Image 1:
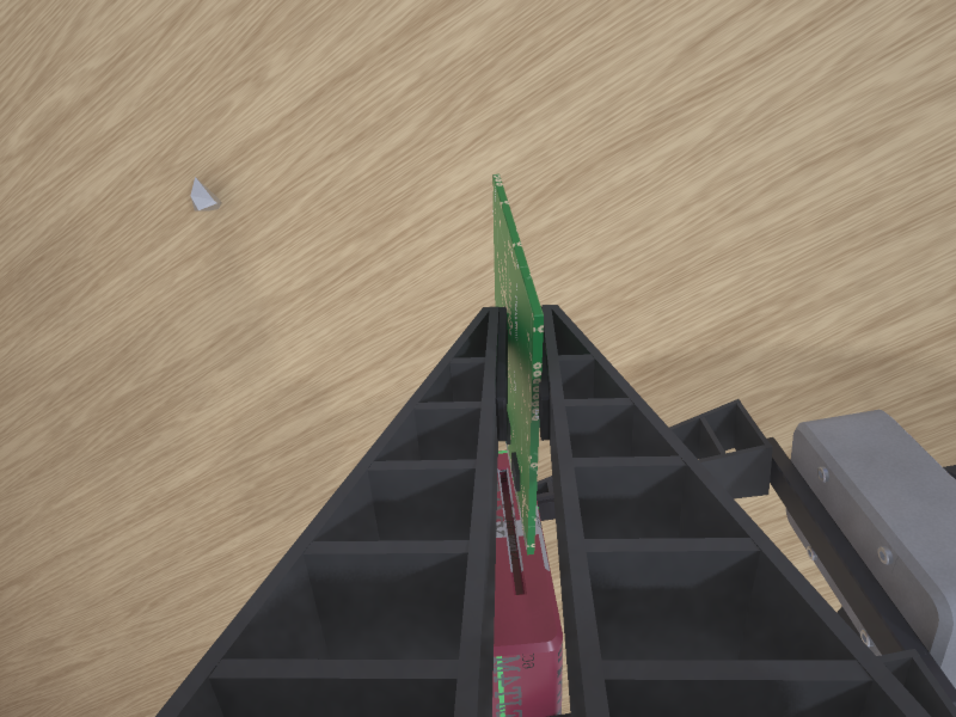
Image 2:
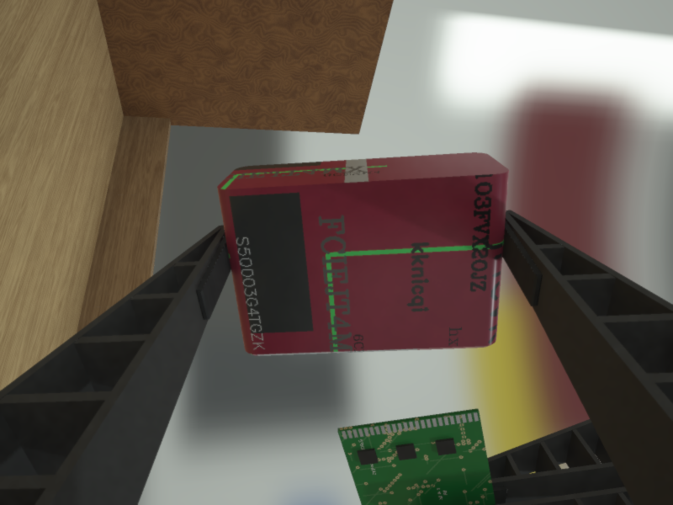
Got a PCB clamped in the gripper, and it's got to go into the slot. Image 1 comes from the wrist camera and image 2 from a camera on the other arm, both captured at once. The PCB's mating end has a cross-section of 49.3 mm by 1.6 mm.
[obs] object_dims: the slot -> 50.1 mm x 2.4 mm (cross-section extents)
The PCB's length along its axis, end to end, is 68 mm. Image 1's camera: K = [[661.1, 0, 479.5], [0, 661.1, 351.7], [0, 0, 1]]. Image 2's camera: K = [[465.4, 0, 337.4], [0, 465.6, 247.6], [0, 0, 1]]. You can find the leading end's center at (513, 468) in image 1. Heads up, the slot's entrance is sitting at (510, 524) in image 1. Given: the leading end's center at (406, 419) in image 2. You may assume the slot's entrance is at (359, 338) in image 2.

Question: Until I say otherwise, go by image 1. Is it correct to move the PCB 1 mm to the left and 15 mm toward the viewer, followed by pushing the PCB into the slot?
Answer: No. That move goes the wrong way. Tilt the PCB's rear end 10° away from the viewer, pivoting on its leading end. Twist it 3° clockwise, as seen from its rear end. Shift the PCB 1 mm to the left and 15 mm away from the viewer. Then push it straight in.
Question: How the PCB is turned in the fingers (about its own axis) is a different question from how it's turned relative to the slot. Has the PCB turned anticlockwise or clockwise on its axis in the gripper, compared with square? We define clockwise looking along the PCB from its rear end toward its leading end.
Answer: Anticlockwise
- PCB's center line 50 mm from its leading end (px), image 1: (514, 311)
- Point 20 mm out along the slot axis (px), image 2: (362, 388)
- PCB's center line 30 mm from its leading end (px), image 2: (422, 482)
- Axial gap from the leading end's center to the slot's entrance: 34 mm
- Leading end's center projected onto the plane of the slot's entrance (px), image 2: (405, 336)
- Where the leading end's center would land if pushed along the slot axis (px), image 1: (516, 562)
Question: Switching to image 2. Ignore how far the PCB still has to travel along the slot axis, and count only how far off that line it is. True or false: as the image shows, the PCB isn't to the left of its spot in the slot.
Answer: True
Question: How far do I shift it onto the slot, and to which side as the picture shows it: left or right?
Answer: 15 mm to the left
